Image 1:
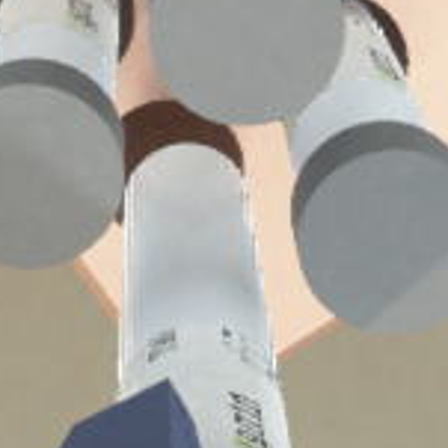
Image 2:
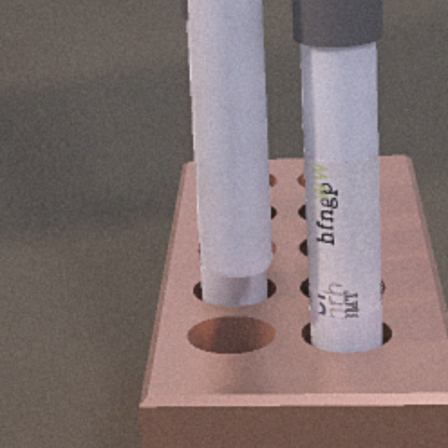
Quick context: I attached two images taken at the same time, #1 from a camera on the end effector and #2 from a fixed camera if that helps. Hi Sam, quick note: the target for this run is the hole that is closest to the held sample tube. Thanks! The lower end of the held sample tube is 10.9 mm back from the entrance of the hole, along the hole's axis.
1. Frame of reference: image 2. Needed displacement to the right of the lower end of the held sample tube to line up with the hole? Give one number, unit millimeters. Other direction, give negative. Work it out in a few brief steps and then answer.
Tip at (237, 265), hole at (231, 334)
Gap along the axis ≈ 10.9 mm
Pushed straight in, it lands at (240, 335)
Its miss has a component of 9.4 px to the right
Scale that way ≈ 6.9 px/mm
Offset = 9.4 / 6.9 = 1.4 mm
Final answer: -1.4

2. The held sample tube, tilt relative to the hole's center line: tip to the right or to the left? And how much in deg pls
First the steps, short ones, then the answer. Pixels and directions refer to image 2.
Tip at (237, 265)
30 mm back along its center line: (227, 63)
If it were straight, that would be at (227, 63)
The difference has a component of 0.5 px to the right
At about 7.28 px/mm, that's 0.5 / 7.28 = 0.1 mm
Its tail end leans asin(0.1 / 30) = 0° that way
Final answer: 0°

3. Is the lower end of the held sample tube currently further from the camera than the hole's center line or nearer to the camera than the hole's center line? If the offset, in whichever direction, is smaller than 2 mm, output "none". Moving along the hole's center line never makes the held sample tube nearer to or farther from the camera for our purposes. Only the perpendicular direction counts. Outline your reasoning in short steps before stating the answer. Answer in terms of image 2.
Image 2: tip at (237, 265), hole at (231, 334)
Image 1: tip at (186, 200), hole at (169, 172)
Let g be the gap along the axis, d the offset away from image 2's camera, and s the offset to the right in image 2
s ≈ 1.4 mm
In image 2 it looks 9.8 mm out along the axis: 0.91 g + 0.42 d = 9.8
In image 1 it looks 2.3 mm out along the axis: 0.26 g - 0.79 d - 0.56 s = 2.3
Solving: g = 10.9 mm, d = -0.3 mm
Final answer: none

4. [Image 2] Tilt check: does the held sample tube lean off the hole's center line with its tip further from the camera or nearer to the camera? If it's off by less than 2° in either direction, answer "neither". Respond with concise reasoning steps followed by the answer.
If it were straight, the held sample tube would be seen about 68° from end-on
It's seen about 68° from end-on
Its tail end leans 68 - 68 = 0°
Final answer: neither
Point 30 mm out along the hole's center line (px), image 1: (173, 279)
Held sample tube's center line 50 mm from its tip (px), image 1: (200, 425)
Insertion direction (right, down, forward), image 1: [0.06, -0.27, 0.96]
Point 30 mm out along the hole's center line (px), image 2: (221, 138)
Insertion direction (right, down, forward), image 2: [0.08, 0.95, 0.29]
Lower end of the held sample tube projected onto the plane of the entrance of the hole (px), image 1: (184, 166)
